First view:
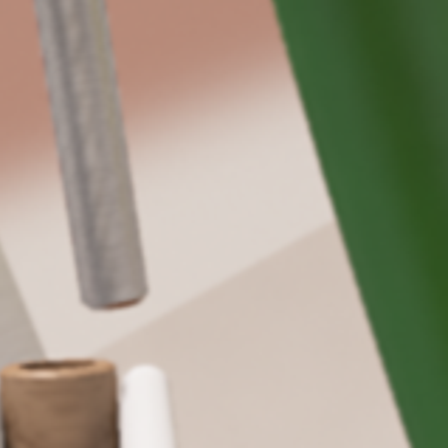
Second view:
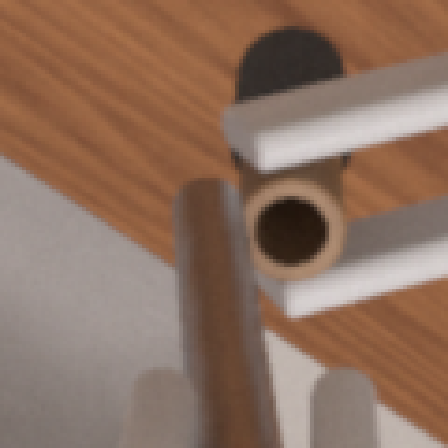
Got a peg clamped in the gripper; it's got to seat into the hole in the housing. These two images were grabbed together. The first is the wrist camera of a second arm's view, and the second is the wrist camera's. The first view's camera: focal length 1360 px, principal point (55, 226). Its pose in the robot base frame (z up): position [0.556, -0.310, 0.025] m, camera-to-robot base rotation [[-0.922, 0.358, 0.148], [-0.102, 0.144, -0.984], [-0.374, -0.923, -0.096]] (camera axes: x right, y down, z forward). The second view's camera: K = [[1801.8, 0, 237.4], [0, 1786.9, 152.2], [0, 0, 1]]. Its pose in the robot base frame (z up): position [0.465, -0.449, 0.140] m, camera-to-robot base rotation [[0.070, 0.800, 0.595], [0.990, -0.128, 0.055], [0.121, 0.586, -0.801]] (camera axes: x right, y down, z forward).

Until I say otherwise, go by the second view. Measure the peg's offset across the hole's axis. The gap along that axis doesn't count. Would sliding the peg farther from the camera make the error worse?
No

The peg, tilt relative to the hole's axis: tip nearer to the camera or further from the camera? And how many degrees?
5 degrees nearer

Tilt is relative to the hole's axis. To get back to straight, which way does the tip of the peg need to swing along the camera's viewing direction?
Away from the camera

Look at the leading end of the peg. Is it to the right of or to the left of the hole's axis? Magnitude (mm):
8.4 mm left

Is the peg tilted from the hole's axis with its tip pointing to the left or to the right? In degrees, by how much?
6 degrees left

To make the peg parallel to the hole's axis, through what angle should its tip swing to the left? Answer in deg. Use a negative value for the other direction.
-6

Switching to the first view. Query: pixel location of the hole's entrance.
(57, 365)

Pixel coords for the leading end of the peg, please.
(116, 306)

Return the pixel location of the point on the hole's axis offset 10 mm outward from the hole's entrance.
(52, 259)

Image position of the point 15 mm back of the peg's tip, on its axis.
(93, 157)

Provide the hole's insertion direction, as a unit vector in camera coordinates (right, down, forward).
[0.05, 1.00, 0.02]

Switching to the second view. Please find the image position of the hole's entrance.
(291, 231)

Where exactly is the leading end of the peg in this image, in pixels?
(207, 205)

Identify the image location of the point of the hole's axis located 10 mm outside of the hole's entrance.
(290, 269)

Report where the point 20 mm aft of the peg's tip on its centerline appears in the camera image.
(218, 302)

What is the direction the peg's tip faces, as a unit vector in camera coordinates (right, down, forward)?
[-0.07, -0.40, 0.92]

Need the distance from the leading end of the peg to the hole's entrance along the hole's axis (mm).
4.7

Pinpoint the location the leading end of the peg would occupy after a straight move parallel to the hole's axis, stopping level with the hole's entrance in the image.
(209, 189)

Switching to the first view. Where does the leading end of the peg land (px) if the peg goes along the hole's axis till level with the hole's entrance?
(118, 353)
